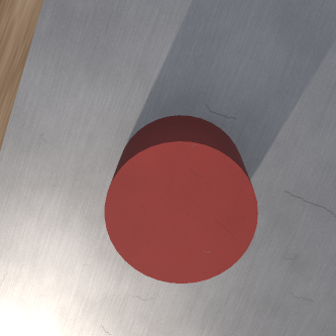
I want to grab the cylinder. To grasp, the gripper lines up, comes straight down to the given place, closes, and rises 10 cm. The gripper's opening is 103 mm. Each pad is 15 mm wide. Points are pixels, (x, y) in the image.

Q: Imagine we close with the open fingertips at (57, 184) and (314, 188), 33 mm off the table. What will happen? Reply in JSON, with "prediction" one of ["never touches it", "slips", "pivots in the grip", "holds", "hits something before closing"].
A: {"prediction": "holds"}
